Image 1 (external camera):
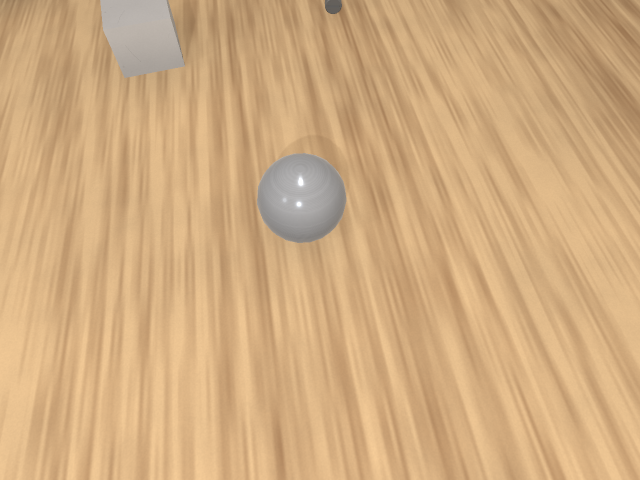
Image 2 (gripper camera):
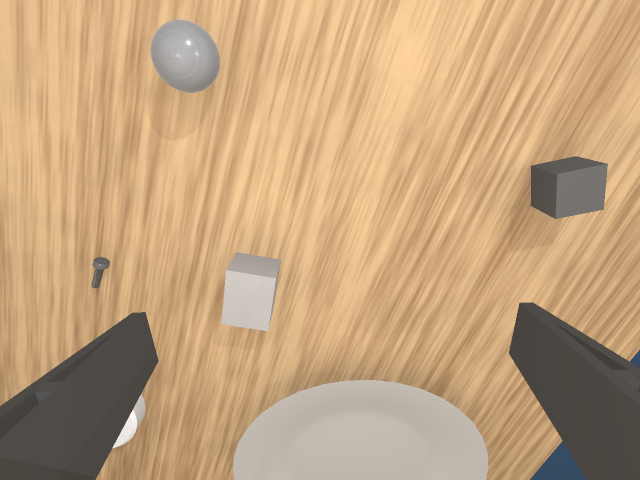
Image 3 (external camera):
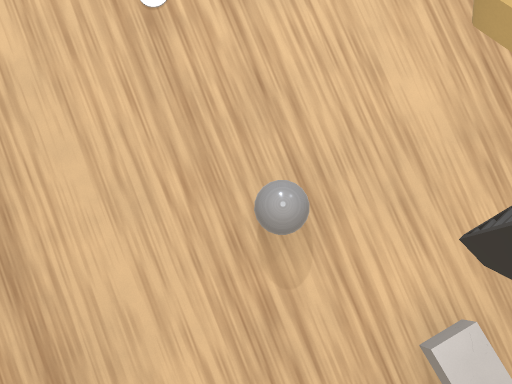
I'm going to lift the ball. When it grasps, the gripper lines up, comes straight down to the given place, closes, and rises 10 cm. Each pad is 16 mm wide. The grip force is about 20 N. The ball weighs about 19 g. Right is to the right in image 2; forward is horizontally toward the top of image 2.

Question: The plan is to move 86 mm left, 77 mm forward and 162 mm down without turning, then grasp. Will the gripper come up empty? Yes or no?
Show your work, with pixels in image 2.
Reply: Open fingertips: (109, 64) and (264, 57)
Their height above the table: 19 mm
Way in: clear.
The fingers overlap it by 20 mm from their tips.
Width at the pads: 39 mm
Once gripped, the pads press on it head-on.
Weight: about 19 g
Center of mass: (186, 57), 2 mm horizontally from the middle of where it's gripped
The pads can hold that.
Answer: No
